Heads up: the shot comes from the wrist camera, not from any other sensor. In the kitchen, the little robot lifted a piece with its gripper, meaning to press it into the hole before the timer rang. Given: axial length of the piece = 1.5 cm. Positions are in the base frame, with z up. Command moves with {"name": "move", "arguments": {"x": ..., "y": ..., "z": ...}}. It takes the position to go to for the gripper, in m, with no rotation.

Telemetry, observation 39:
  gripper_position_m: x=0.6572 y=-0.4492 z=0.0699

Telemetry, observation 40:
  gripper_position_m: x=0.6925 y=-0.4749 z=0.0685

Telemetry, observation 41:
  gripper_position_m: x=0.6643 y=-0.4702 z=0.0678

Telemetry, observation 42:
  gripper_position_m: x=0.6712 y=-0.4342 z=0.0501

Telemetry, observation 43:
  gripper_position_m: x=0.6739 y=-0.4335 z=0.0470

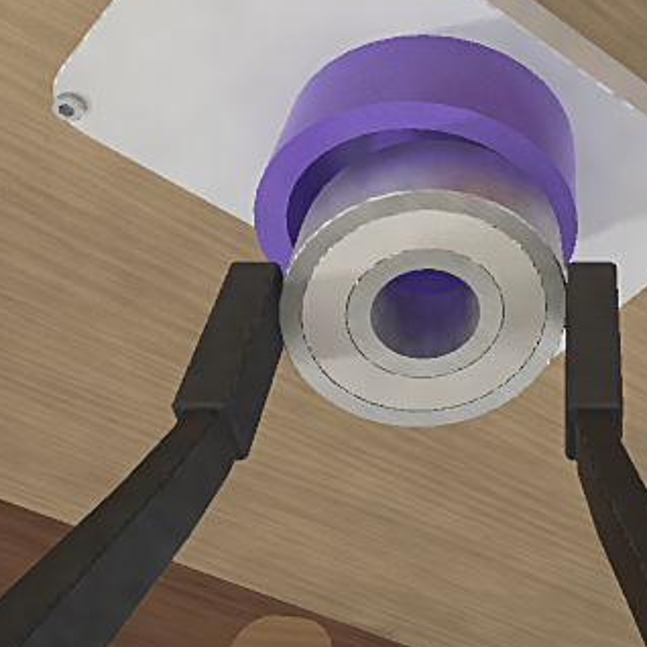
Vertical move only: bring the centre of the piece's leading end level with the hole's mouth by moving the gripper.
{"name": "move", "arguments": {"x": 0.6739, "y": -0.4335, "z": 0.0425}}
